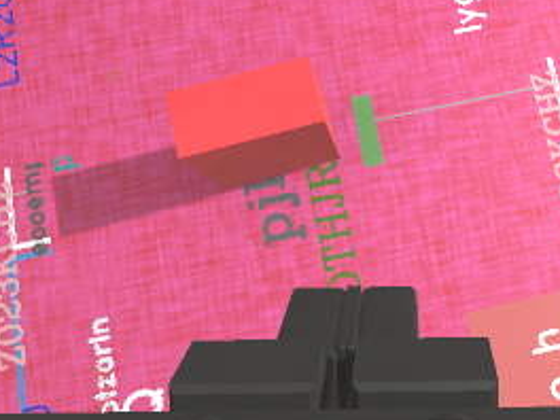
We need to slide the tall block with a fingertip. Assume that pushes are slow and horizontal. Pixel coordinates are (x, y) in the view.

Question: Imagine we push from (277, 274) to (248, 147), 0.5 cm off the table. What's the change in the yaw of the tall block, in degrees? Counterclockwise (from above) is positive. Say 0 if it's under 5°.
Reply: -29
